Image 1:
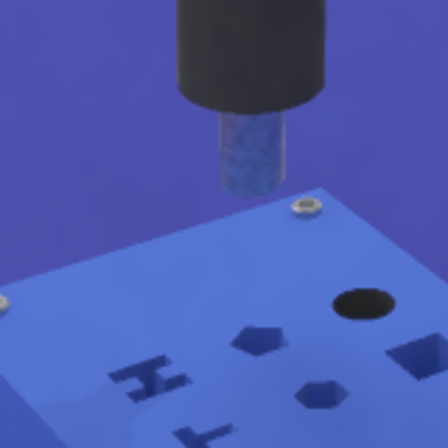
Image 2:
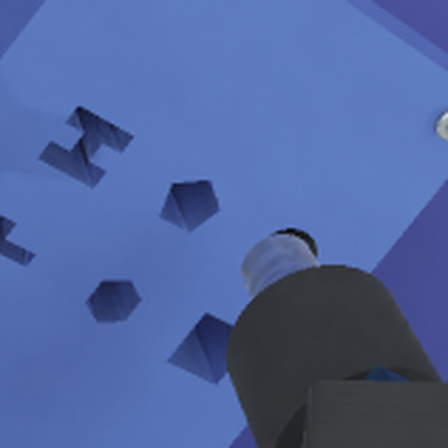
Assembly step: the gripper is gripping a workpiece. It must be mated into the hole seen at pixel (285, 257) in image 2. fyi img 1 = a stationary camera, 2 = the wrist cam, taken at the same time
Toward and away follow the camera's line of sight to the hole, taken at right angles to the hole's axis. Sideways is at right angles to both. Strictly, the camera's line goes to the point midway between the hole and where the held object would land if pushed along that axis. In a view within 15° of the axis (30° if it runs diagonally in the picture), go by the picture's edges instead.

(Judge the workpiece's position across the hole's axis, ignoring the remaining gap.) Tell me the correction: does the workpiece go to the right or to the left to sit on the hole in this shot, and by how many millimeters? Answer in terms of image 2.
To the right, 1.4 millimeters
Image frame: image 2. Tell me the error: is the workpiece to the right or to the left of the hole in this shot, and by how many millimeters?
To the left, 1.4 millimeters
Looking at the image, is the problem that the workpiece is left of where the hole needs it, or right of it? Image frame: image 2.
It's left of it.
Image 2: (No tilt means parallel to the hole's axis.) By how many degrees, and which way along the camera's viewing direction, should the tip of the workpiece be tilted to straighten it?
2° away from the camera
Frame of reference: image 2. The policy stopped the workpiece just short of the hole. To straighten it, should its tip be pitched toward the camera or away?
Its tip should be pitched away from the camera.
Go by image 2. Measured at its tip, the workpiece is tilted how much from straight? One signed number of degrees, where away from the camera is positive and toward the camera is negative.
-2°
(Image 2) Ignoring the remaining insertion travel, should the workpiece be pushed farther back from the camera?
Yes.
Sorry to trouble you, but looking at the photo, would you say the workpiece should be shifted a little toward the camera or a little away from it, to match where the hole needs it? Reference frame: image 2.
away
